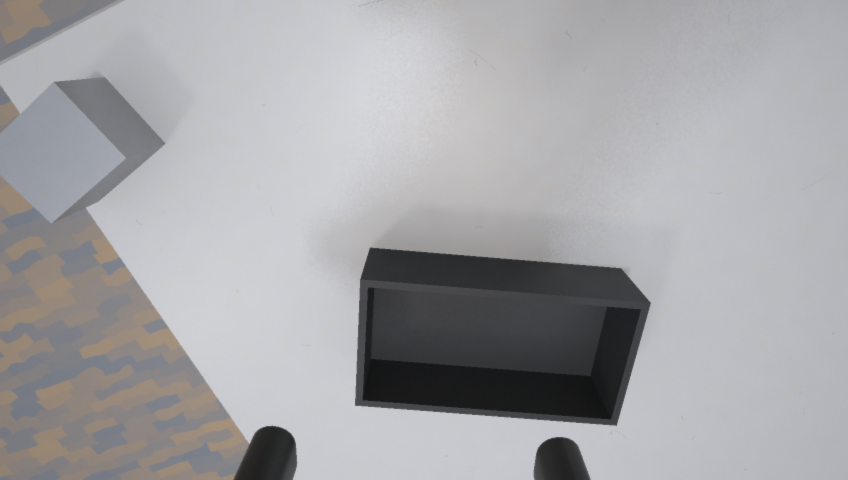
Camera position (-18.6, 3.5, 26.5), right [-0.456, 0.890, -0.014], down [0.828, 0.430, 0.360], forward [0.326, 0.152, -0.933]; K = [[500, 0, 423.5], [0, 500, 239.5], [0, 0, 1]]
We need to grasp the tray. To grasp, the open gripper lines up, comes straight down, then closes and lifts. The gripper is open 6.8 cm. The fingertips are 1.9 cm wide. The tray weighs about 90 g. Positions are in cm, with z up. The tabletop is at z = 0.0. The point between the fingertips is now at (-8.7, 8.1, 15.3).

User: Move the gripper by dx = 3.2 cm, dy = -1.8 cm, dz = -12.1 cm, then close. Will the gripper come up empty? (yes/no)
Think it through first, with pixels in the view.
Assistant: Open fingertips: (300, 307) and (429, 312)
Their height above the table: 3.2 cm
Way in: clear.
The fingers overlap it by 1.0 cm from their tips.
Width at the pads: 0.3 cm
Once gripped, the pads press on it head-on.
Weight: about 90 g
Center of mass: (490, 330), 7.3 cm horizontally from the middle of where it's gripped
The pads can hold that.
Answer: no
